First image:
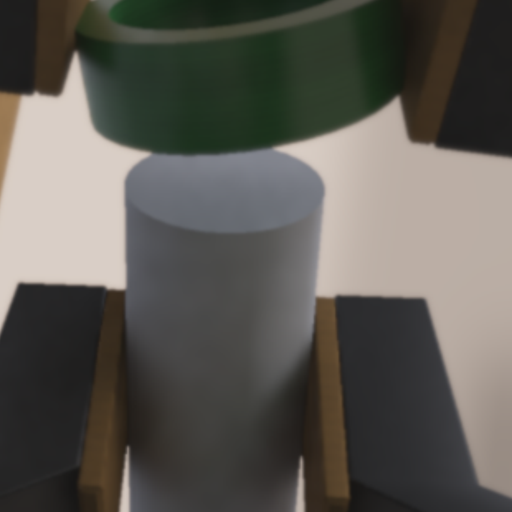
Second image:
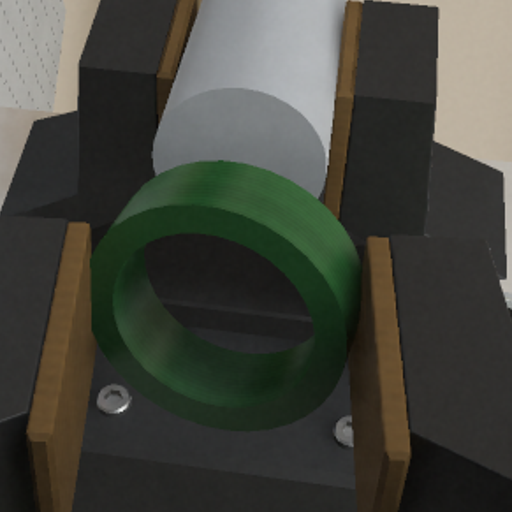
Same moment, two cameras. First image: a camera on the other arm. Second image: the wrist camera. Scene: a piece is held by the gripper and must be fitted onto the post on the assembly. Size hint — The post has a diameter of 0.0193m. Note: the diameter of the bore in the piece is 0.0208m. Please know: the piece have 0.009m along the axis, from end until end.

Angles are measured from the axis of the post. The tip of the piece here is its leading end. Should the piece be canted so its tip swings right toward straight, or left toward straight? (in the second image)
Left
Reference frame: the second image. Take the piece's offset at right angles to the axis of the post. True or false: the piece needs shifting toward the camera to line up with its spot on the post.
True
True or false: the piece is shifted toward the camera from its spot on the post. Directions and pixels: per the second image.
False
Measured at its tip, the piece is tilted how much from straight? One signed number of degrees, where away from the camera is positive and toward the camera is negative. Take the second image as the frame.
+3°
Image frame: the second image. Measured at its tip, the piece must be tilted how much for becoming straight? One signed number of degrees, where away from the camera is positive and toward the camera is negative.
-3°
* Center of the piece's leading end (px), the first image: [246, 96]
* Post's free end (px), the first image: [224, 183]
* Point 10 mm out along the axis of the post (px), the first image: [228, 85]
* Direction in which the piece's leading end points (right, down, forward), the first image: [0.15, 0.89, 0.43]
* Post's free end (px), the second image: [238, 163]
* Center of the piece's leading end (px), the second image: [237, 273]
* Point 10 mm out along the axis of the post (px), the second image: [226, 218]
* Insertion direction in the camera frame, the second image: [0.15, -0.56, 0.82]
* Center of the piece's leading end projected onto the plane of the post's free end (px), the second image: [250, 208]
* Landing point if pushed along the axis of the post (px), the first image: [241, 213]
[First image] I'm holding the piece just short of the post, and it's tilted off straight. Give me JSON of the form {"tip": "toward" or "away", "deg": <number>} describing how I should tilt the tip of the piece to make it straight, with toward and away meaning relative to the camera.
{"tip": "away", "deg": 4}
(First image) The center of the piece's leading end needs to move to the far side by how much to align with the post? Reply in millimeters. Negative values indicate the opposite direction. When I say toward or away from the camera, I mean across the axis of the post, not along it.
5.9
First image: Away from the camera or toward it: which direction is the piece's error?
Toward the camera.
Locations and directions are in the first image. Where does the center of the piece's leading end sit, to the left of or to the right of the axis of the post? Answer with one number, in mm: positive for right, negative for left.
1.7
